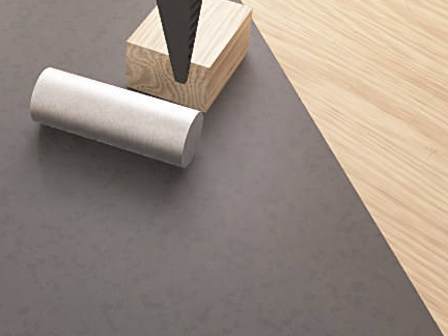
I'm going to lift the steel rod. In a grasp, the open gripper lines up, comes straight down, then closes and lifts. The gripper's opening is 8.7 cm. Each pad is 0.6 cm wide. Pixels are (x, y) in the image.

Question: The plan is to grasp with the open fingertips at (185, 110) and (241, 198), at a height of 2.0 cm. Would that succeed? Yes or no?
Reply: No
